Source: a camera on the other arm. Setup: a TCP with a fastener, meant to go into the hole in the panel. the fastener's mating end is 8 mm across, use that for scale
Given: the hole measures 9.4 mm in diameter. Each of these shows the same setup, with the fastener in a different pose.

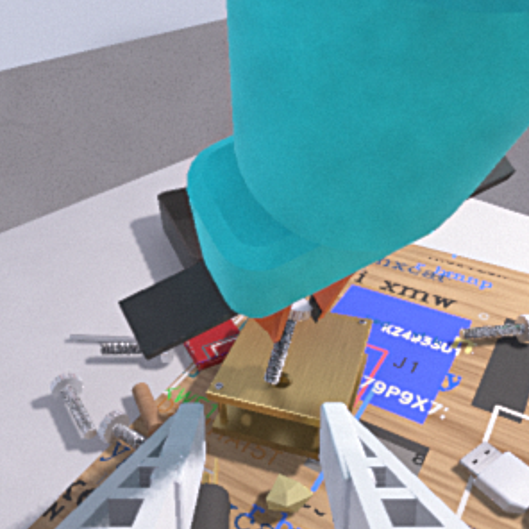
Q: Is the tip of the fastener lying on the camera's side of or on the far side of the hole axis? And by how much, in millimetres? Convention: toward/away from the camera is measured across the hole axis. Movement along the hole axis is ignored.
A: camera's side, 3 mm
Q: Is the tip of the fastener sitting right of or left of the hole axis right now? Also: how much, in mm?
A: left, 6 mm
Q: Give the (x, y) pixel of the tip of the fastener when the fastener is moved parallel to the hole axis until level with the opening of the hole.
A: (271, 384)
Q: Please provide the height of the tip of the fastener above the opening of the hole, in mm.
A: 3 mm

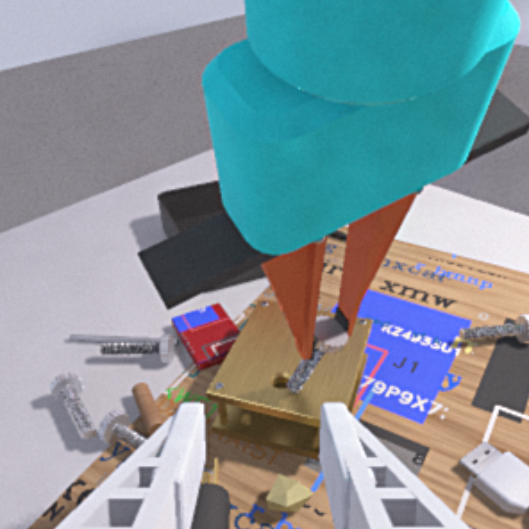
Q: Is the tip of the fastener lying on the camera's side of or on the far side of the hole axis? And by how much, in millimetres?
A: camera's side, 6 mm
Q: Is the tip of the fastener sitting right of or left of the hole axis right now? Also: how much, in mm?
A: right, 7 mm
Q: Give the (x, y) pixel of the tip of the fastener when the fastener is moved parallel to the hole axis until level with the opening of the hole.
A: (293, 388)
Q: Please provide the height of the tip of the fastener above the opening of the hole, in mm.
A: 1 mm

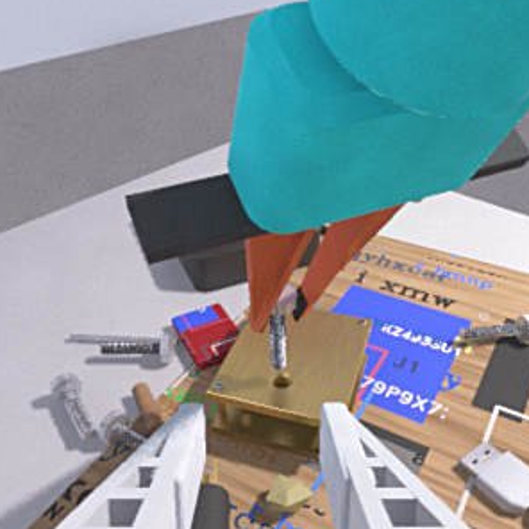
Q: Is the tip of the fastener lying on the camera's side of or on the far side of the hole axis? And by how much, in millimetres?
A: 0 mm
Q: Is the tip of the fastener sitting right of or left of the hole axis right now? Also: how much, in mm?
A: left, 1 mm
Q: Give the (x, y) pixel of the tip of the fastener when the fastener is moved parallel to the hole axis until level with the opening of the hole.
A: (278, 379)
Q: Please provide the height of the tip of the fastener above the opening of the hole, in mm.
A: 11 mm

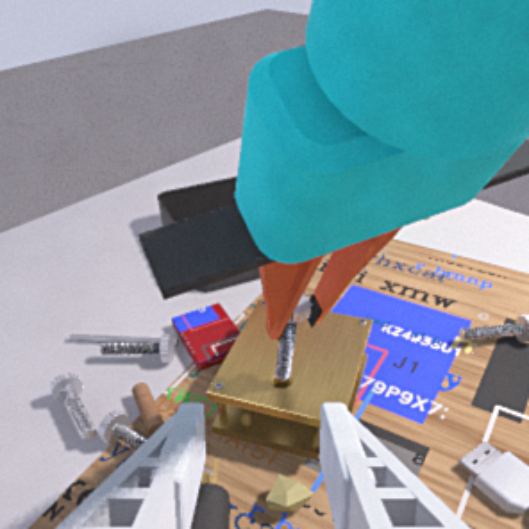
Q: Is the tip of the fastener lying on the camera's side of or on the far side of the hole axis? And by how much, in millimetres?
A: camera's side, 3 mm
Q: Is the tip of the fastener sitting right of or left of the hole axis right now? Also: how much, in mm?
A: right, 1 mm
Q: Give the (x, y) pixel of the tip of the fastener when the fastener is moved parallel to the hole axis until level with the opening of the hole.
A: (282, 383)
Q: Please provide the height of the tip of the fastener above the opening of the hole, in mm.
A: 7 mm

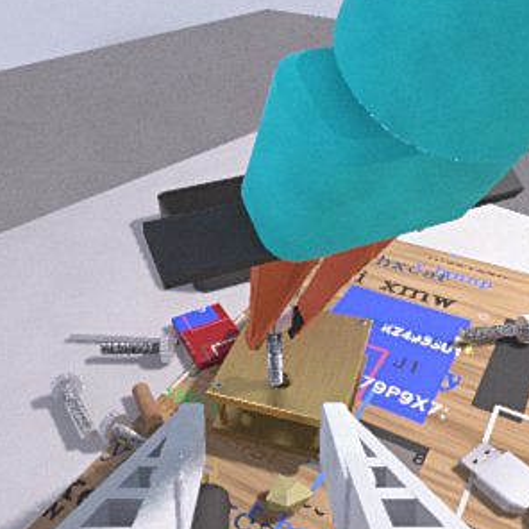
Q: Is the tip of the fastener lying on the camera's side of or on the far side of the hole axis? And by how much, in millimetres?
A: camera's side, 2 mm
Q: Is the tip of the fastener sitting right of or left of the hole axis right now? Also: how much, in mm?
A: left, 3 mm
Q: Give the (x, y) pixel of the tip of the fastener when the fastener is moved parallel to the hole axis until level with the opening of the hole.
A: (275, 383)
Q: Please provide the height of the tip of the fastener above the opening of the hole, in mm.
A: 2 mm

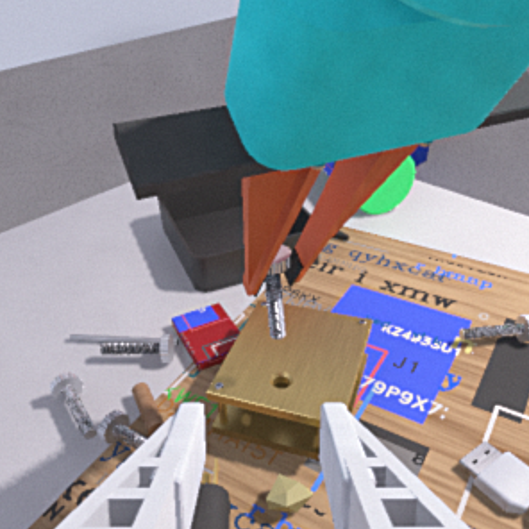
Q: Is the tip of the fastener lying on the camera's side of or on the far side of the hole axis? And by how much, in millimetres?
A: far side, 3 mm
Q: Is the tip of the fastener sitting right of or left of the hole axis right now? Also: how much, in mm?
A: left, 1 mm
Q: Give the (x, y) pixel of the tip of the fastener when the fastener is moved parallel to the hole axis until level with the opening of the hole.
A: (278, 376)
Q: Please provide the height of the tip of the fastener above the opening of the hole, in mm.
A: 30 mm

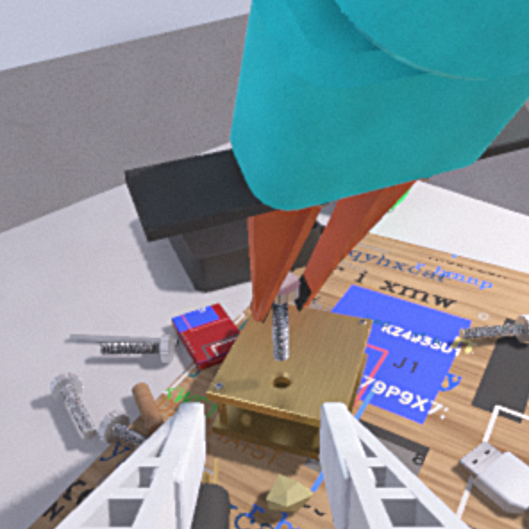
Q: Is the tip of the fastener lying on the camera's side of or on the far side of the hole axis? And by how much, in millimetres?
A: 0 mm
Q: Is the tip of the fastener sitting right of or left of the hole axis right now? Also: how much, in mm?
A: 0 mm
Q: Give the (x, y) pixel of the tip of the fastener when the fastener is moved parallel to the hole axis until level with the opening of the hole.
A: (281, 380)
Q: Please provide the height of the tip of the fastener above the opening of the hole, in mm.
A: 18 mm

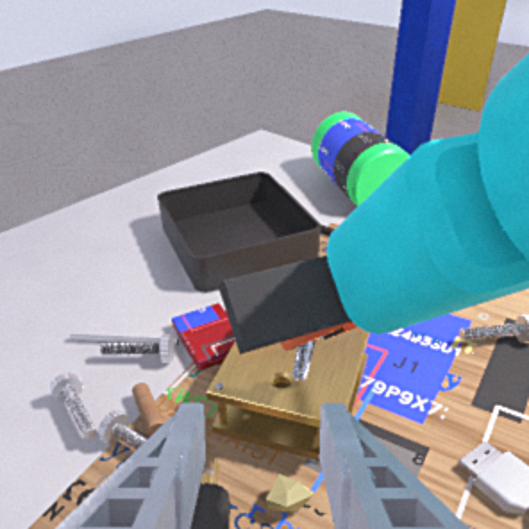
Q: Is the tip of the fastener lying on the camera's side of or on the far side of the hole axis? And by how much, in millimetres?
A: camera's side, 1 mm
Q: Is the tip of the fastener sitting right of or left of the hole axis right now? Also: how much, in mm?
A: right, 10 mm
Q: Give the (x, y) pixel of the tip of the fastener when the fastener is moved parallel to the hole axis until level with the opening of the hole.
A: (299, 381)
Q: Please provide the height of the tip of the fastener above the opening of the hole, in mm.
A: 5 mm
